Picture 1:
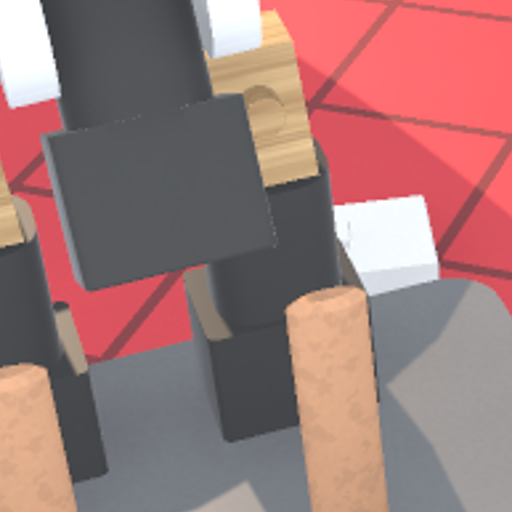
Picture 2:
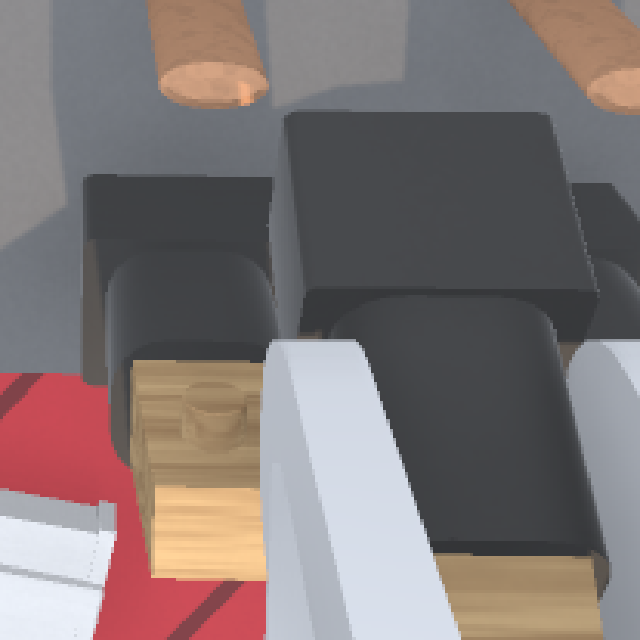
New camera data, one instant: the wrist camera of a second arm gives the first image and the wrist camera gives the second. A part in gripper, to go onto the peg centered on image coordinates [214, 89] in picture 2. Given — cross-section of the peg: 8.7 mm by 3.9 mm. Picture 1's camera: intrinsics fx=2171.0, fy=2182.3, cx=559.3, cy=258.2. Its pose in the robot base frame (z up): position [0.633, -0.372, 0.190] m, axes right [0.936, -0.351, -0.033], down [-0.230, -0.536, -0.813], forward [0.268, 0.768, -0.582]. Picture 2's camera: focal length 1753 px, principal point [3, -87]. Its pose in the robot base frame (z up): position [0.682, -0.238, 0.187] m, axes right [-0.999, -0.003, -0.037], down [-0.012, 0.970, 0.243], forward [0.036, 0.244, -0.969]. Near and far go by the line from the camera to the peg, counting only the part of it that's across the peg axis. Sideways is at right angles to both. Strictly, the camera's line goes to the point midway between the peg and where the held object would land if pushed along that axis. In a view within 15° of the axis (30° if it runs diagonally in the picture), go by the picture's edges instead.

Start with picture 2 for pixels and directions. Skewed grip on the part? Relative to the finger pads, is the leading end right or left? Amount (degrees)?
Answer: Right, 1 deg
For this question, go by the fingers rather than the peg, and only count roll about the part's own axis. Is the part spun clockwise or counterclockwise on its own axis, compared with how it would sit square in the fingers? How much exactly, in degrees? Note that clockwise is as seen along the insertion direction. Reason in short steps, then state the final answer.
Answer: Across its leading end, its midline runs from [274, 171] to [534, 173]
Square in the fingers, that would run from [275, 170] to [534, 175]
So it's rolled about 1° counterclockwise
Answer: Counterclockwise, 1 deg
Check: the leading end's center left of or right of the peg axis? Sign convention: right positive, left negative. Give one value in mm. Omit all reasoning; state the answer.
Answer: +11.6
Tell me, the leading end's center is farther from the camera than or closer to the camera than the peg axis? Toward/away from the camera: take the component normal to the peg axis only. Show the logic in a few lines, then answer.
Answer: Picture 2: leading end at [404, 172], peg at [214, 89]
Picture 1: leading end at [175, 263], peg at [324, 294]
Let g be the gap along the axis, d the offset away from picture 2's camera, and s the offset to the right in picture 2
s ≈ 11.6 mm
In picture 2 it looks 9.2 mm out along the axis: 0.35 g + 0.93 d - 0.11 s = 9.2
In picture 1 it looks 5.0 mm out along the axis: 0.81 g + 0.5 d - 0.32 s = 5.0
Solving: g = 5.0 mm, d = 9.4 mm
Answer: Farther
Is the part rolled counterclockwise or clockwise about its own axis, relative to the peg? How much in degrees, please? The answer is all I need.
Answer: 0 deg
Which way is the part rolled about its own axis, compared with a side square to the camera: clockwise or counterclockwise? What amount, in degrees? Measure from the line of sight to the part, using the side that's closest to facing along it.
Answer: Clockwise, 14 deg
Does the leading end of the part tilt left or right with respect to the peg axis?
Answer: Right
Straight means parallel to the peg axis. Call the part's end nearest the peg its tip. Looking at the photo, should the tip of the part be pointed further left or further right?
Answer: It should be pointed further left.
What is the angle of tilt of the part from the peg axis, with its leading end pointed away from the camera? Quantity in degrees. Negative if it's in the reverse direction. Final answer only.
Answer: -28
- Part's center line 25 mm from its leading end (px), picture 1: [117, 24]
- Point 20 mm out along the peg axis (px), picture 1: [305, 132]
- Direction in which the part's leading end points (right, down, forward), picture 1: [0.21, 0.97, 0.14]
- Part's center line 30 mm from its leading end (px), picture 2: [471, 545]
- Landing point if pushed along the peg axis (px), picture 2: [393, 148]
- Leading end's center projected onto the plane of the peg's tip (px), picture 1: [181, 302]
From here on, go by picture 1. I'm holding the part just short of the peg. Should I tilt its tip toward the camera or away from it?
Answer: Away from the camera.
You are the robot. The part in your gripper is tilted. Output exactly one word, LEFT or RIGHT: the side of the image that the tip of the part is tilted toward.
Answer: RIGHT
